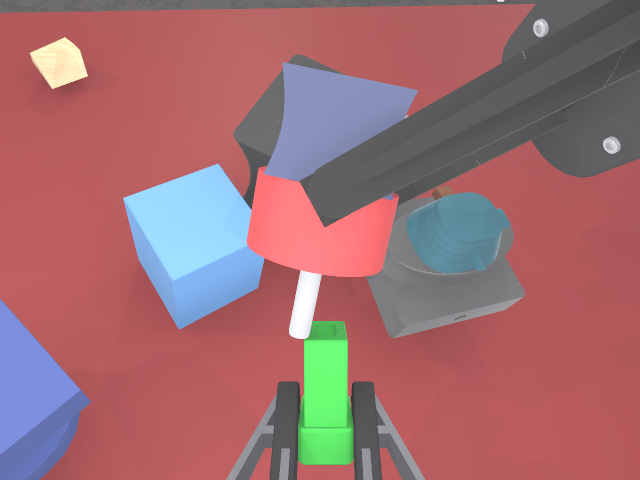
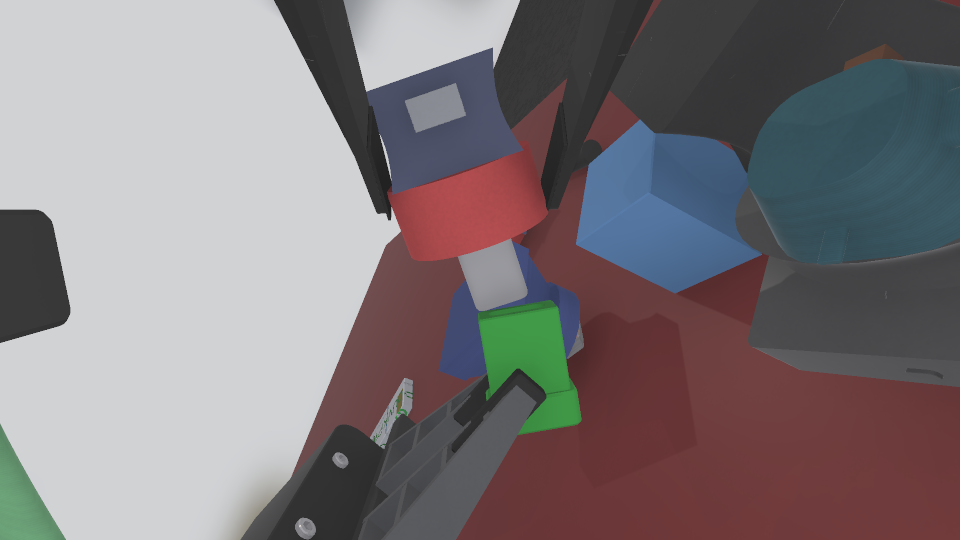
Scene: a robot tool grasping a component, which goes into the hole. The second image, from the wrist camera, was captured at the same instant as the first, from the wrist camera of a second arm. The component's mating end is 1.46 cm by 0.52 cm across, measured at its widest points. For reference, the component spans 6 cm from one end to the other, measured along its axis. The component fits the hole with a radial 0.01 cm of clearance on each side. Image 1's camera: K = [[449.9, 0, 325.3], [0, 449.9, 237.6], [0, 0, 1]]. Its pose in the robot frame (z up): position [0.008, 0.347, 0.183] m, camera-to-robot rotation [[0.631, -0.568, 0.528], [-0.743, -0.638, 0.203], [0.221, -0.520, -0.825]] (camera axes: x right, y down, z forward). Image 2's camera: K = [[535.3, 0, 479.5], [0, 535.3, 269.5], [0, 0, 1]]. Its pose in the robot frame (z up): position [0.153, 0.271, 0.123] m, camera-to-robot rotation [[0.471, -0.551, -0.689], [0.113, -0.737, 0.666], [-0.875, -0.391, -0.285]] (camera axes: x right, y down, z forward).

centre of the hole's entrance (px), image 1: (325, 329)
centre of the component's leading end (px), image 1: (300, 327)
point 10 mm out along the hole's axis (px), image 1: (325, 292)
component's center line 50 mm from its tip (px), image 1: (339, 130)
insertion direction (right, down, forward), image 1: [0.00, 1.00, 0.05]
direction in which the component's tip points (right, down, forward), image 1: [-0.20, 0.96, 0.21]
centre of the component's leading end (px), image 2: (502, 301)
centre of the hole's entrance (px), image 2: (516, 309)
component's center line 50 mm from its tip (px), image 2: (440, 117)
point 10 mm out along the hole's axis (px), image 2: (510, 271)
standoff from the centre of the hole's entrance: 1.5 mm
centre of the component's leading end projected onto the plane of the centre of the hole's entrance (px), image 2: (503, 306)
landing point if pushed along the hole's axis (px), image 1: (300, 332)
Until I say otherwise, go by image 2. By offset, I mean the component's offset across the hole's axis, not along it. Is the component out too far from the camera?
Yes
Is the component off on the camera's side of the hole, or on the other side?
the other side
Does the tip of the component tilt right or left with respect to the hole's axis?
right
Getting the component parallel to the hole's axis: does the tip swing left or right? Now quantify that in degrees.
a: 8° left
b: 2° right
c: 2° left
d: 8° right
a
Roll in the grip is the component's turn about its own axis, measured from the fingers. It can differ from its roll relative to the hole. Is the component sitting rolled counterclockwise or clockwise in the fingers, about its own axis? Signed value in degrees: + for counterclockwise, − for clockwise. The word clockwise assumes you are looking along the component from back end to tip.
1
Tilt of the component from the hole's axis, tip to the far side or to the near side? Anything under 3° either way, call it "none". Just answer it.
far side
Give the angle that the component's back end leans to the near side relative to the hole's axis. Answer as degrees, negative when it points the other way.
12
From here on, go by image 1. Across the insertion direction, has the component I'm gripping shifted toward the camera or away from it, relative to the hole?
It has shifted toward the camera.
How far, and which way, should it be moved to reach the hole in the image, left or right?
6.7 mm right
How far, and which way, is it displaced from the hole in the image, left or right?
6.7 mm left
